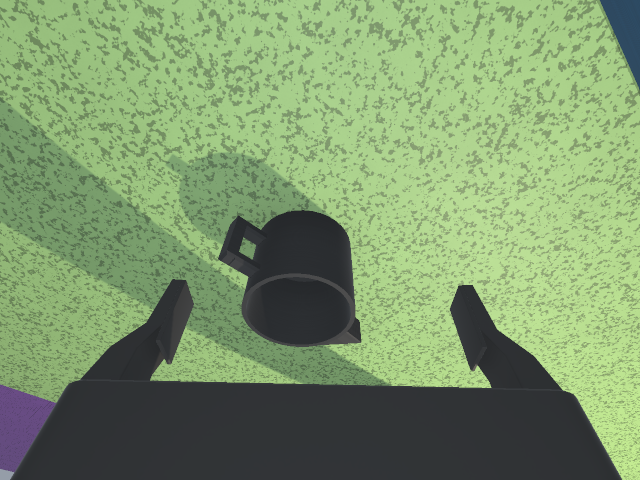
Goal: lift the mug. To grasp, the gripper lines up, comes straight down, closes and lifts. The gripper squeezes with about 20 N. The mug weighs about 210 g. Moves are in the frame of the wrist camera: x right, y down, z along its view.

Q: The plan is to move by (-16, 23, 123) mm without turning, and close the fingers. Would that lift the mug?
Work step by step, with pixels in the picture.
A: Open fingertips: (228, 298) and (371, 301)
Their height above the table: 66 mm
Way in: clear.
The fingers overlap it by 10 mm from their tips.
Width at the pads: 85 mm
Once gripped, the pads press on it head-on.
Weight: about 210 g
Center of mass: (296, 269), 8 mm horizontally from the middle of where it's gripped
The pads can hold that.
Answer: Yes
